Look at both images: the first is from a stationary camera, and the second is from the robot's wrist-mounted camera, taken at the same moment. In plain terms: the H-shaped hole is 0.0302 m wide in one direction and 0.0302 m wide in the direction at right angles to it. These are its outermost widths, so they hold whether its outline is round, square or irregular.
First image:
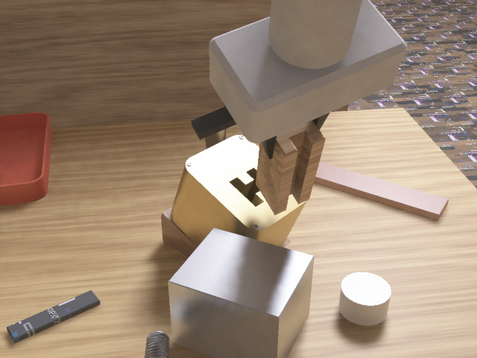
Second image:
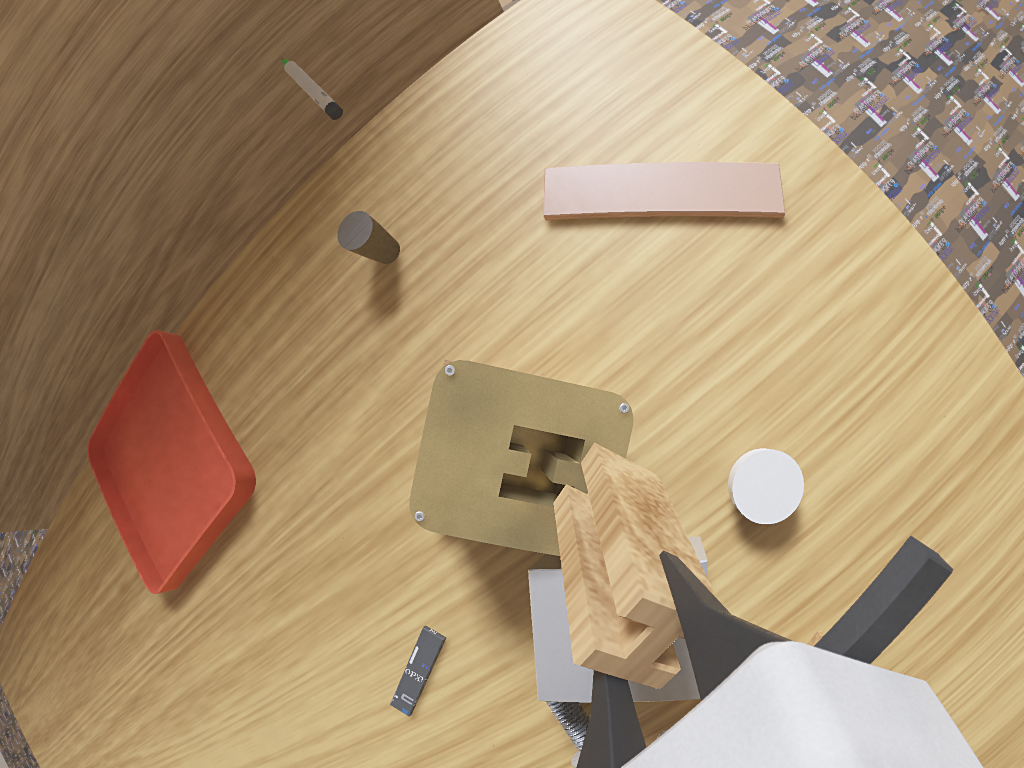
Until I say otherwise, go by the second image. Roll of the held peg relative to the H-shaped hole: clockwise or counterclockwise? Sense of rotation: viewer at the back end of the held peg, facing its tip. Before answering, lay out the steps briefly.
Across its tip, its midline runs from (586, 513) to (624, 460)
Matched to the H-shaped hole, that would run from (595, 516) to (615, 457)
So it's rolled about 16° clockwise
Final answer: Clockwise
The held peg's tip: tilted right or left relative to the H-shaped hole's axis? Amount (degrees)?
Right, 4°
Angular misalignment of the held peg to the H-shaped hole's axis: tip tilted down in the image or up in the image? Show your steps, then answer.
Tip at (605, 487)
50 mm back along its center line: (629, 568)
If it were straight, that would be at (645, 515)
The difference has a component of 54.2 px down in the image
At about 3.14 px/mm, that's 54.2 / 3.14 = 17.3 mm
Its back end leans asin(17.3 / 50) = 20° that way, so its tip points up in the image
Final answer: Up
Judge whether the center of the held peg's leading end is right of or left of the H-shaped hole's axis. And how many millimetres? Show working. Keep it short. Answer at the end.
Tip at (605, 487), H-shaped hole at (542, 468)
Gap along the axis ≈ 16.7 mm
Pushed straight in, it lands at (595, 480)
Its miss has a component of 53.9 px right
Scale that way ≈ 2.38 px/mm
Offset = 53.9 / 2.38 = 22.6 mm
Final answer: Right, 22.6 mm
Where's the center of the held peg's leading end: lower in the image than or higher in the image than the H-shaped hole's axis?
Lower
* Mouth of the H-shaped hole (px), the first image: (254, 186)
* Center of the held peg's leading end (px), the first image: (282, 192)
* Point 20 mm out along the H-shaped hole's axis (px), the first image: (262, 169)
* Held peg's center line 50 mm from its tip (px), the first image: (288, 157)
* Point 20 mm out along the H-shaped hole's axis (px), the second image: (548, 475)
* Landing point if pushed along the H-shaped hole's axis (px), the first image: (275, 206)
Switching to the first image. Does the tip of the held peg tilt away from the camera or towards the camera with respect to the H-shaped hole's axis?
Away
